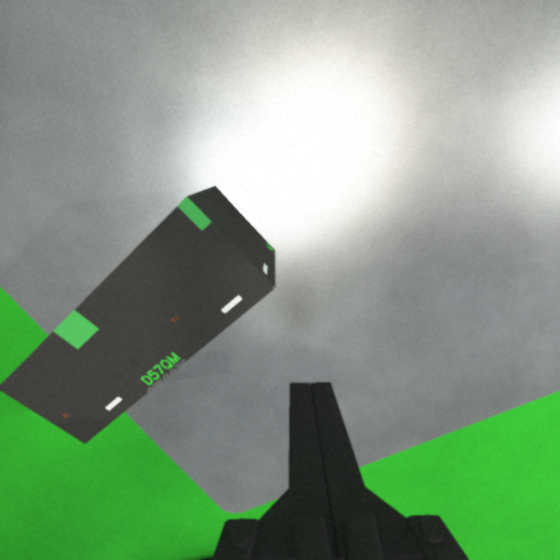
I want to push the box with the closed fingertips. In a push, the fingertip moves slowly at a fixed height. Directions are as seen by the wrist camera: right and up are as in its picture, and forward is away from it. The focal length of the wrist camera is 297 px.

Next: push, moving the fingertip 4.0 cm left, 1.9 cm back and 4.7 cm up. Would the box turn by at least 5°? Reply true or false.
true

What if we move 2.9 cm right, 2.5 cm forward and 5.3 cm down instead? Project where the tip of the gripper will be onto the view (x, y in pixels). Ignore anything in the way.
(366, 489)

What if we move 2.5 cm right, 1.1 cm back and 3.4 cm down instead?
(388, 510)
